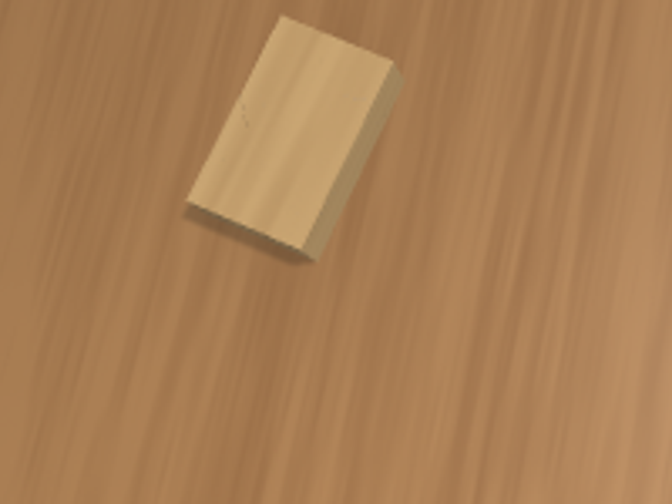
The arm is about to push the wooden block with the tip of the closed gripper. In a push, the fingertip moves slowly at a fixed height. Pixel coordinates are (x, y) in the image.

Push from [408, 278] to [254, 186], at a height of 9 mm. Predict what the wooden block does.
It slides, and turns clockwise by about 45° (seen from above).
